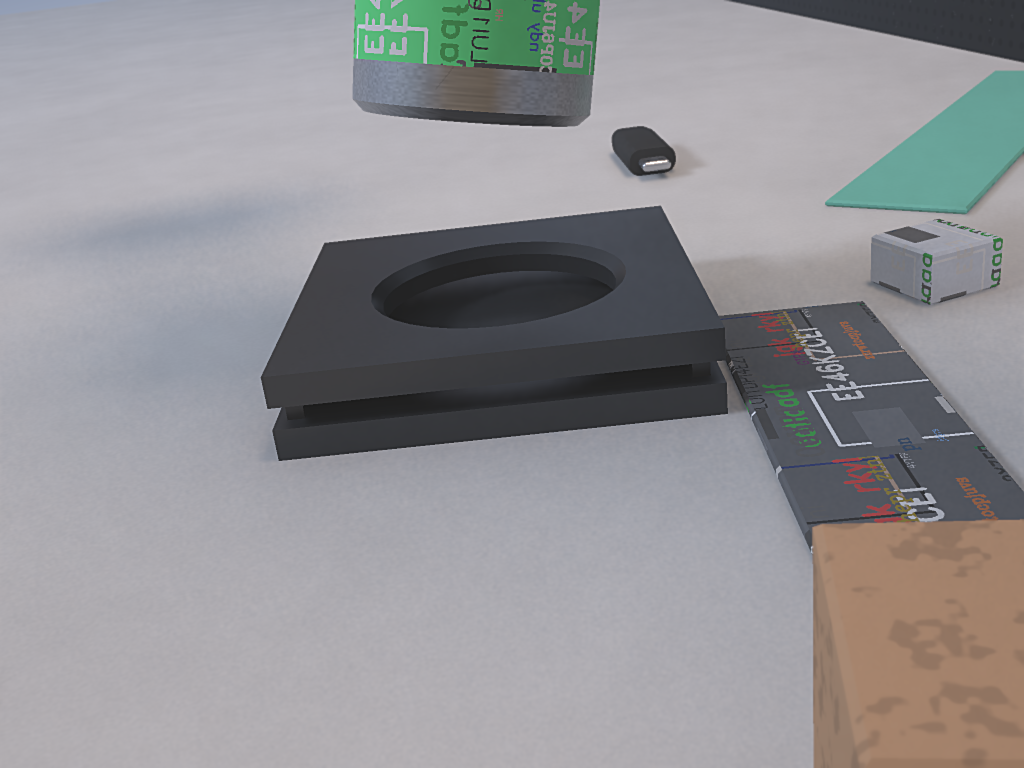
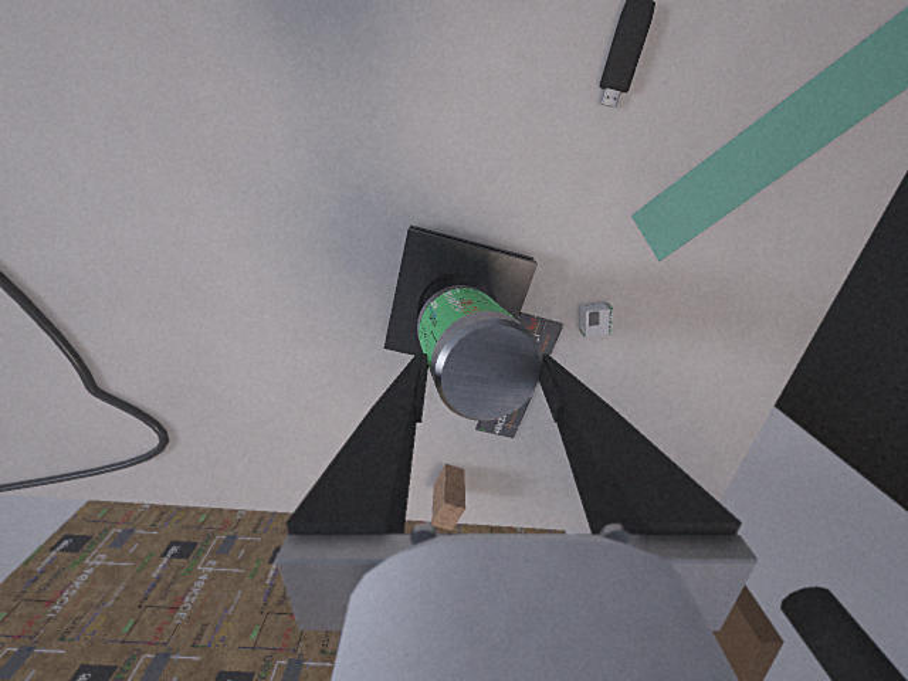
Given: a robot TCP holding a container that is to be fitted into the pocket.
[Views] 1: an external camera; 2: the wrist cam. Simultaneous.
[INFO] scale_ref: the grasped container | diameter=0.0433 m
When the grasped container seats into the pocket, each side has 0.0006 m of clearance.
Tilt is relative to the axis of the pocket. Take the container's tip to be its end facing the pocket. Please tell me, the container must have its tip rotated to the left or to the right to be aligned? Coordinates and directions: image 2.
To the right.
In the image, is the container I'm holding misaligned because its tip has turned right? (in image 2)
No
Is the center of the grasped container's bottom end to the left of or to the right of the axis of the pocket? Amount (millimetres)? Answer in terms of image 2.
left, 0.1 mm
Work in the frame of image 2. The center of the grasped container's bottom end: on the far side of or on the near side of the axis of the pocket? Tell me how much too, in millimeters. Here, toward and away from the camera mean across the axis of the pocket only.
near side, 4.9 mm
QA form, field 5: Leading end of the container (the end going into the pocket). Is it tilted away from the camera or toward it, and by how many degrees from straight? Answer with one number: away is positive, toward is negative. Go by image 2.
4.9°
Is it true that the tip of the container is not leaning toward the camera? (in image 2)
Yes
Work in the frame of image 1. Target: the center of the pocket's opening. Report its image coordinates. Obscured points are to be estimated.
(498, 280)
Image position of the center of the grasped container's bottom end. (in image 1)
(471, 117)
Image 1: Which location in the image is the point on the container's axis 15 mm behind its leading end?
(476, 31)
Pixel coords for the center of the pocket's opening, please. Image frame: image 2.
(457, 312)
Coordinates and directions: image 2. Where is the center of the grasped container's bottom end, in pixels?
(458, 325)
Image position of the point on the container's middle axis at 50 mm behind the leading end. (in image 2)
(484, 364)
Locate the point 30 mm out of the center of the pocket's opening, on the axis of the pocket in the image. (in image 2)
(458, 333)
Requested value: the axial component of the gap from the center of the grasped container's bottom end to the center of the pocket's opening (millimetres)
30.1 mm
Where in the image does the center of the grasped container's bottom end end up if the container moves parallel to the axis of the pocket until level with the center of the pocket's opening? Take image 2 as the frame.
(457, 304)
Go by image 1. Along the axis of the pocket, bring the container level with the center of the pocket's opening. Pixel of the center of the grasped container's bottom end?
(490, 273)
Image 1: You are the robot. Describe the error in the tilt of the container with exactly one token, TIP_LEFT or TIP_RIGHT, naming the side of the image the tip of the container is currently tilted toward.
TIP_LEFT
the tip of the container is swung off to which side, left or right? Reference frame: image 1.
left
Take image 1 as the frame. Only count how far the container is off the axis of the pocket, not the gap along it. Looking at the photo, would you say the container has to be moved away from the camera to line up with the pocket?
No
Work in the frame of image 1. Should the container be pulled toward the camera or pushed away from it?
pulled
